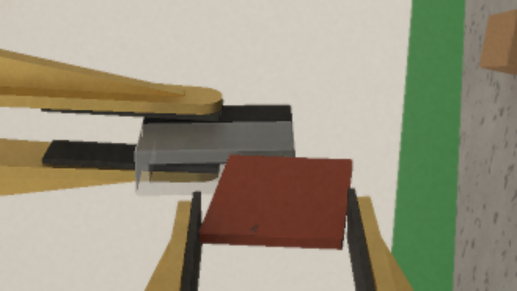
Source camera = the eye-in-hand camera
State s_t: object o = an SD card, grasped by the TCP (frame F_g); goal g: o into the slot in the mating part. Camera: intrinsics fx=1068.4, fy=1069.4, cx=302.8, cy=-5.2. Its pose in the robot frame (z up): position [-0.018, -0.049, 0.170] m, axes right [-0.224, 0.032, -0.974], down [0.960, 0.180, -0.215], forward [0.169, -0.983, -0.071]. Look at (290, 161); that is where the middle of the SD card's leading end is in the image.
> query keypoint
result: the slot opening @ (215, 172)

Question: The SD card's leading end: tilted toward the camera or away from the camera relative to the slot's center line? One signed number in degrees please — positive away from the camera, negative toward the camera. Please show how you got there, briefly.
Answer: If it were straight, the SD card would be seen about 25° from end-on
It's seen about 25° from end-on
Its back end leans 25 - 25 = 0°
Answer: 0
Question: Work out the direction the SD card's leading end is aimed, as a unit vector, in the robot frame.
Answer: [-0.11, -0.99, -0.11]
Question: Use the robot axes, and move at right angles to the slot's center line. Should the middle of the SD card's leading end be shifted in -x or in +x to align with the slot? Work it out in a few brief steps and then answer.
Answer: Move right ≈ -14.8 mm, along [-0.21, -0.01, -0.98]
Move away from the camera ≈ 4.3 mm, along [0.97, -0.10, -0.21]
x: -14.8 × -0.21 + 4.3 × 0.97 = 7.3 mm
Answer: +x
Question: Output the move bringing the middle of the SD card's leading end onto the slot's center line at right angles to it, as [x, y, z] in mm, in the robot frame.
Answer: [7.3, -0.2, 13.6]
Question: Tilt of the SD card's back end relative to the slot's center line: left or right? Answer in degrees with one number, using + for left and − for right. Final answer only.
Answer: 8
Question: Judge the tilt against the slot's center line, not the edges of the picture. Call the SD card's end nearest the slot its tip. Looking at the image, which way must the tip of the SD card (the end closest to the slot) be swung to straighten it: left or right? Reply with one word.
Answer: left
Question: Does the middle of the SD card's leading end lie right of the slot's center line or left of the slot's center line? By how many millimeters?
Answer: Right, 14.8 mm
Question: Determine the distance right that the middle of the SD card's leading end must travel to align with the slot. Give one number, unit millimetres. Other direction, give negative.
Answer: -14.8
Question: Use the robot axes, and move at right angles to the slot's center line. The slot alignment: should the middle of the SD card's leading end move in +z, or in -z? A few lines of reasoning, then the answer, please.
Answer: Move right ≈ -14.8 mm, along [-0.21, -0.01, -0.98]
Move away from the camera ≈ 4.3 mm, along [0.97, -0.10, -0.21]
z: -14.8 × -0.98 + 4.3 × -0.21 = 13.6 mm
Answer: +z
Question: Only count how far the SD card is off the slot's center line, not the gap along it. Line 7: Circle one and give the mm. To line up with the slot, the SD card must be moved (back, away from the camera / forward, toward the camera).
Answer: Back, away from the camera, 4.3 mm
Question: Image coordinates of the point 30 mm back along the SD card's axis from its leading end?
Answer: (271, 235)
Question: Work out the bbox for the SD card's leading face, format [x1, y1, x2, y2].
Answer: [229, 154, 352, 168]
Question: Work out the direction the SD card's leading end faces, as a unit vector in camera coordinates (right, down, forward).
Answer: [0.10, -0.26, 0.96]
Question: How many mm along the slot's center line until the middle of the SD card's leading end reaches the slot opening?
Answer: 4.1 mm
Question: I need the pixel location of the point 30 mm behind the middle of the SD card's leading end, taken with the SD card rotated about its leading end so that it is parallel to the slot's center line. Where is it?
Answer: (296, 238)
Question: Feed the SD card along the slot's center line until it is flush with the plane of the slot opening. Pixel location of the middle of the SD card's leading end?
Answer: (290, 152)
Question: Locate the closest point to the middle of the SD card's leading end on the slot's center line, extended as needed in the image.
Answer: (214, 182)
